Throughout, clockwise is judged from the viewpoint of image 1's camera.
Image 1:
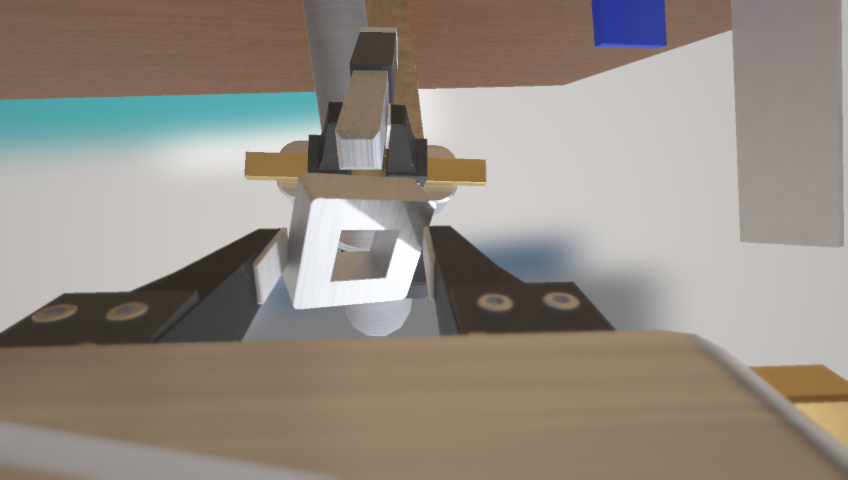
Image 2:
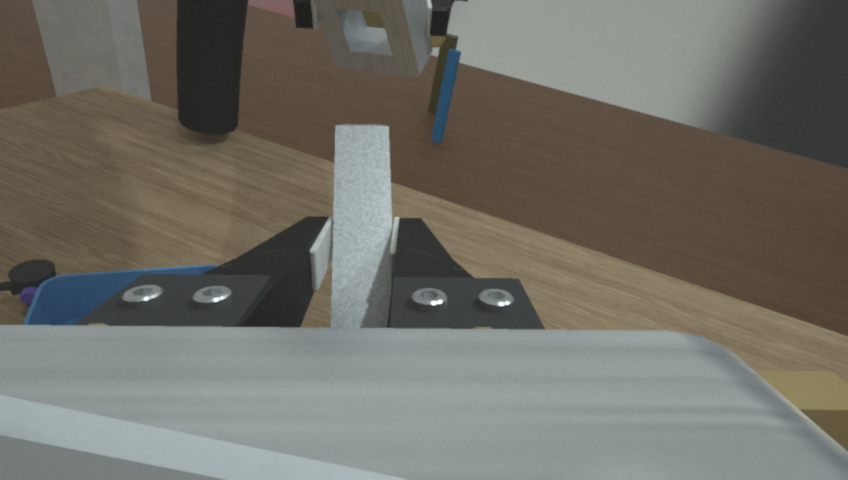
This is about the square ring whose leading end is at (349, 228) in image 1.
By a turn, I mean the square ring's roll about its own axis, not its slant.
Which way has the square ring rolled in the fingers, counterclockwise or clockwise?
clockwise
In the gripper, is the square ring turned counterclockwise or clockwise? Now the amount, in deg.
clockwise, 17°
